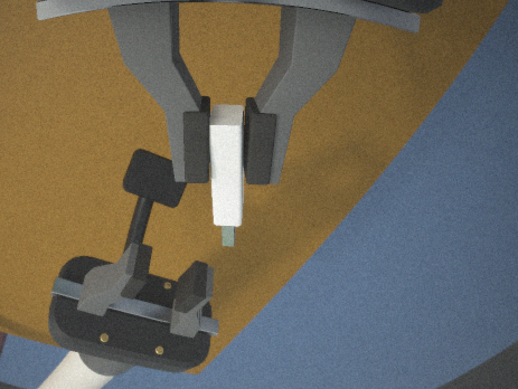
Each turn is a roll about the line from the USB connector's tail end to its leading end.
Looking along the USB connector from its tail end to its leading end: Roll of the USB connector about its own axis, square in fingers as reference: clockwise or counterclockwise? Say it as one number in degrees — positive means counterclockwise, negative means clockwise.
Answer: -6
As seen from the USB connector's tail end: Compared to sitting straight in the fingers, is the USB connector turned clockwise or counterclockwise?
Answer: Clockwise
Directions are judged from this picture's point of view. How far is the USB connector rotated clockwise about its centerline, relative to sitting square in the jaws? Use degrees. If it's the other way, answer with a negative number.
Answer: +6
